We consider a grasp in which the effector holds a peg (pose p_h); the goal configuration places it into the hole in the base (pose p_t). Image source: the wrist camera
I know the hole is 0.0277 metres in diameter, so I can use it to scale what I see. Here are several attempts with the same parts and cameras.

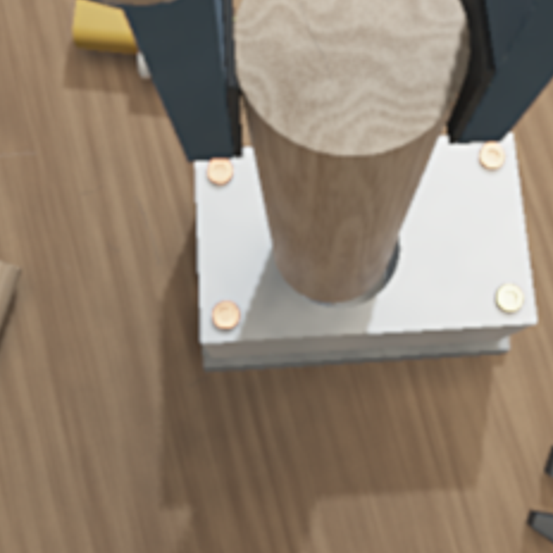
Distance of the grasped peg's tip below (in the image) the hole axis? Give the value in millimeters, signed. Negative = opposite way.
1.1
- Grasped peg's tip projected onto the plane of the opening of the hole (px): (329, 250)

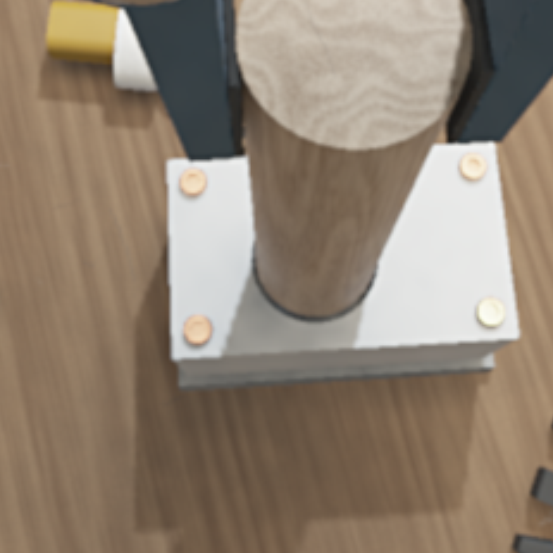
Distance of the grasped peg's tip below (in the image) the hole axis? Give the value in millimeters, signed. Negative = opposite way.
0.0
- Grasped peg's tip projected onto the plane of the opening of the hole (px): (315, 258)

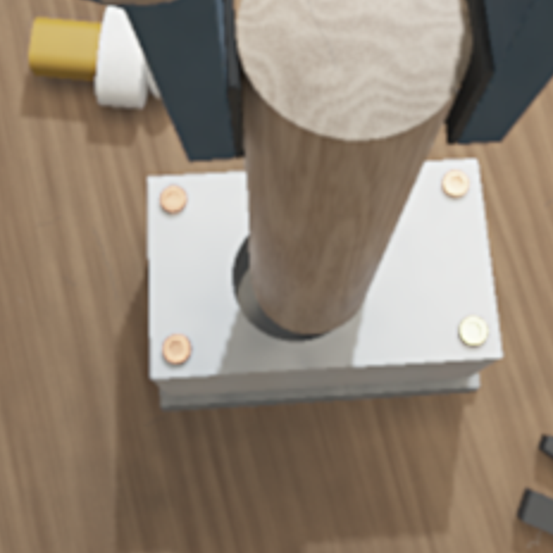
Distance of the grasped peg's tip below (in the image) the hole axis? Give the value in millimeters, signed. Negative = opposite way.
-0.3
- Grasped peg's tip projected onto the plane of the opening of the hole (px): (310, 274)

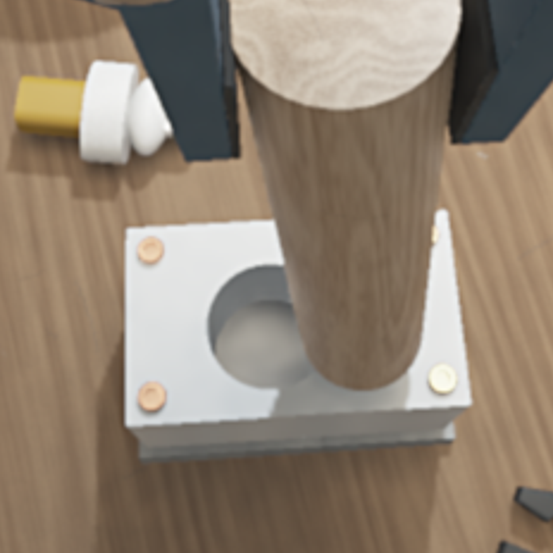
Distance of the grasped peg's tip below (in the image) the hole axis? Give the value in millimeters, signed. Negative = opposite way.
3.4
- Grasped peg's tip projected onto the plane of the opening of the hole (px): (358, 340)

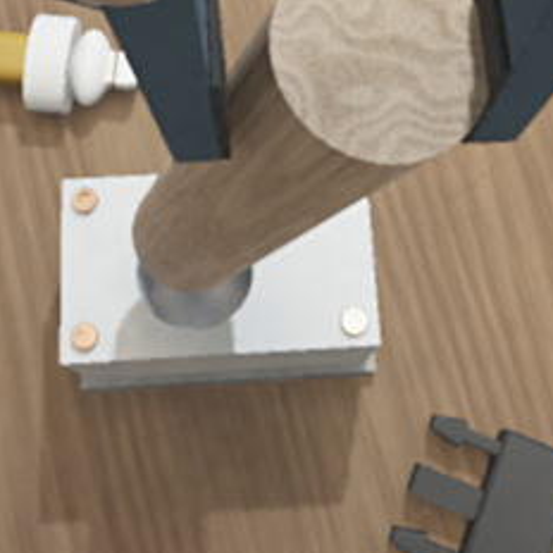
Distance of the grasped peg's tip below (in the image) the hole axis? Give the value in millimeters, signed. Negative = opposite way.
-3.4
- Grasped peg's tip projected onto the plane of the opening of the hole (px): (199, 256)
